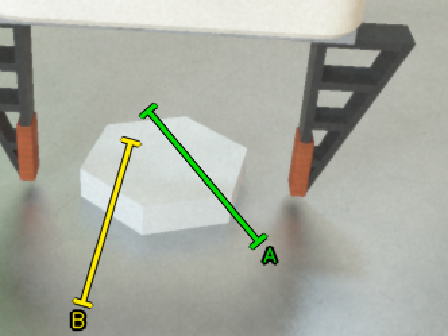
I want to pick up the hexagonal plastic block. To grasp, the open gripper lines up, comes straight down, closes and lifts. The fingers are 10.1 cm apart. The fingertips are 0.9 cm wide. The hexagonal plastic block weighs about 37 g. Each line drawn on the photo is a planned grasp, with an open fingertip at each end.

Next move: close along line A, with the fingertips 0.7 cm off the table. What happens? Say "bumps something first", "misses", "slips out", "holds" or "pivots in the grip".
holds
